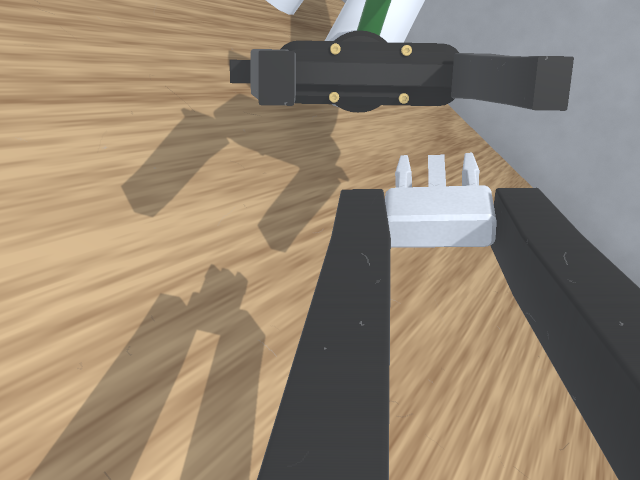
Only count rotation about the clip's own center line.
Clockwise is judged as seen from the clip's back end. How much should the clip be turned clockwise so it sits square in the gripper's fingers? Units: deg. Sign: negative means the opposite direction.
+5.2

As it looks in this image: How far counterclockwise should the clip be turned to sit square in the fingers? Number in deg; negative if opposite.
-5.2

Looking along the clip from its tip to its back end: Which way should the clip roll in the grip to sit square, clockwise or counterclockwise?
Counterclockwise

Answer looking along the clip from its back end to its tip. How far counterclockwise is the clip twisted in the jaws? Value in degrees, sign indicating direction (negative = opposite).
+5.2
